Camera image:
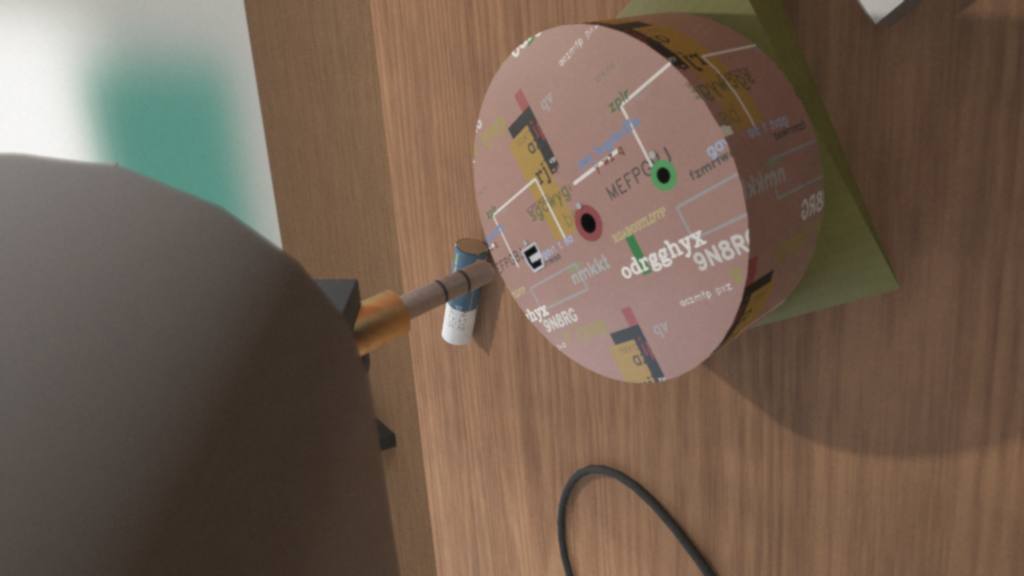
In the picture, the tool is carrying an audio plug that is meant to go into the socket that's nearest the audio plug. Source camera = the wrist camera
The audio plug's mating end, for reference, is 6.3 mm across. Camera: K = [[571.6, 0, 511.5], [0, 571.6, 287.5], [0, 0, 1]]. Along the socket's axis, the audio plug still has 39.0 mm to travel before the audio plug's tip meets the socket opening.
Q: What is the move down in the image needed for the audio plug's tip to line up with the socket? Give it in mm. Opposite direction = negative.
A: -1
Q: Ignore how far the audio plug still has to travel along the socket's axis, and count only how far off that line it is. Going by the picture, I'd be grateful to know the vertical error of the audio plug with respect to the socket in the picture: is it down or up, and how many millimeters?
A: Down, 1 mm
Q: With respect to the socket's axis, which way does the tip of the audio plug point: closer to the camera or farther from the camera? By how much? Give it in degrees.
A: farther, 5 degrees
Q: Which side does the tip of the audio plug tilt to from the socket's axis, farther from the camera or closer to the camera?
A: farther
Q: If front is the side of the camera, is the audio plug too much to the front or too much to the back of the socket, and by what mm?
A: Too much to the back, 1 mm.
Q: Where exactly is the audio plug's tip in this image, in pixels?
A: [488, 269]
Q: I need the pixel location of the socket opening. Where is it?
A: [588, 223]
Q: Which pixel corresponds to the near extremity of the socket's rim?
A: [595, 220]
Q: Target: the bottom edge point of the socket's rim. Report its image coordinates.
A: [592, 233]
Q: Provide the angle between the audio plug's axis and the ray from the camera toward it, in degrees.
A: 54 degrees
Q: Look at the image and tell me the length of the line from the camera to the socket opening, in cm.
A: 17.8 cm
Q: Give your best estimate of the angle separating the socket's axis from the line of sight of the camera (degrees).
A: 47 degrees
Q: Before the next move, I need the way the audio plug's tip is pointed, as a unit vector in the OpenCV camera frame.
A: [0.71, -0.36, 0.61]
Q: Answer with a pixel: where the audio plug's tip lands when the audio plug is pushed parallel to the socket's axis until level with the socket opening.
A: [587, 228]
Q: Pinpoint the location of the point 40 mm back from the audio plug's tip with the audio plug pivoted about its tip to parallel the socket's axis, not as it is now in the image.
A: [353, 325]
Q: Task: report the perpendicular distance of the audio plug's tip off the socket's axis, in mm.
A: 2 mm
